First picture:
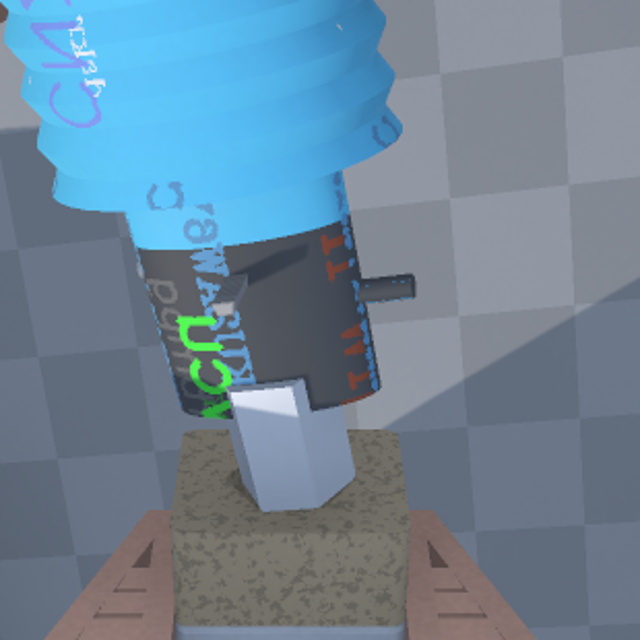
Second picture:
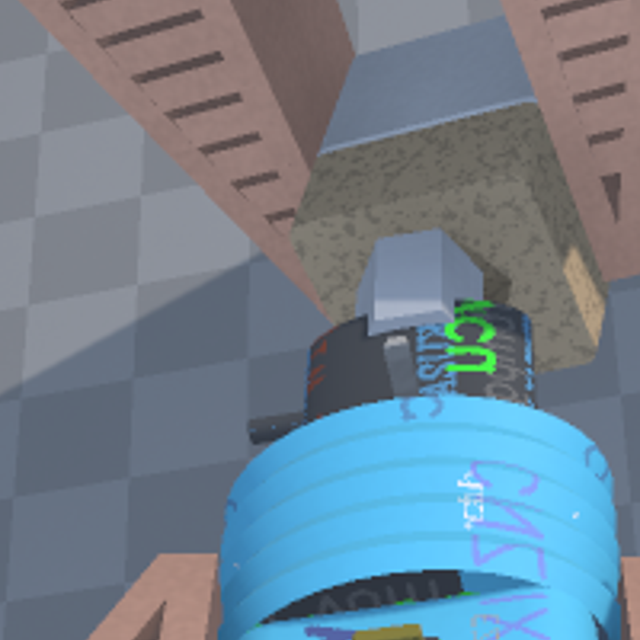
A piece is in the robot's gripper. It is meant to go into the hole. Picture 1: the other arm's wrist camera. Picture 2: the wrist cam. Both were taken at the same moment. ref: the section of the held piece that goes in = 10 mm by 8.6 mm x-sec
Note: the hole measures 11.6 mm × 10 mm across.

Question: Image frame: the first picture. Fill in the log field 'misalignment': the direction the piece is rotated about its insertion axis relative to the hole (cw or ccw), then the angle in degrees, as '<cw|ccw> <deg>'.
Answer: cw 11
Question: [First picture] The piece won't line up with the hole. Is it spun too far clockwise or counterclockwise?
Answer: It's spun 11° too far clockwise.
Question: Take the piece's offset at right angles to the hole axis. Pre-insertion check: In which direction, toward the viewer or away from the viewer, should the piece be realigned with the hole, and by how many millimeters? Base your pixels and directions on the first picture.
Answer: Away from the viewer, 2.7 mm
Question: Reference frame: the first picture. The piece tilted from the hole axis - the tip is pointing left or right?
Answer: right
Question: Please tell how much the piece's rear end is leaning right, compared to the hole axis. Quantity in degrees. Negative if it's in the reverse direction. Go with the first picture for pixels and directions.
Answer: -12
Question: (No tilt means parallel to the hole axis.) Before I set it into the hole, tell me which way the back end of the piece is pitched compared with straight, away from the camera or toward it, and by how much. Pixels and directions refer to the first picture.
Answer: Toward the camera by 2°
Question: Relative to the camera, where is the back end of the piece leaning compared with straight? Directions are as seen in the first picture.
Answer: Toward the camera
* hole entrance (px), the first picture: (290, 478)
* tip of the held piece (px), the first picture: (299, 483)
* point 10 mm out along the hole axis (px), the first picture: (290, 373)
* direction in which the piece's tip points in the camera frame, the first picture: [0.20, 0.78, 0.59]
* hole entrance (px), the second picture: (444, 295)
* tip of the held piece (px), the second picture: (419, 279)
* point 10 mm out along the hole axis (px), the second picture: (420, 378)
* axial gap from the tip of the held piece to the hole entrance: 1.1 mm
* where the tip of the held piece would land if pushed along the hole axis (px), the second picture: (422, 270)
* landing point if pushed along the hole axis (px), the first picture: (299, 493)
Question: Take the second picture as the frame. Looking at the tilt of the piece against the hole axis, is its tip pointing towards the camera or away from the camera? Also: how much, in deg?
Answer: away, 8°
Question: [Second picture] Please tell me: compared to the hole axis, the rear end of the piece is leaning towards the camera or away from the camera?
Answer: towards
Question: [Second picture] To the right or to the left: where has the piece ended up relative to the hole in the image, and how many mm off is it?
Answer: To the left, 2.2 mm
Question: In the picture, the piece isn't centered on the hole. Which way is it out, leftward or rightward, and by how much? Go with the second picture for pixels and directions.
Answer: Leftward, 2.2 mm
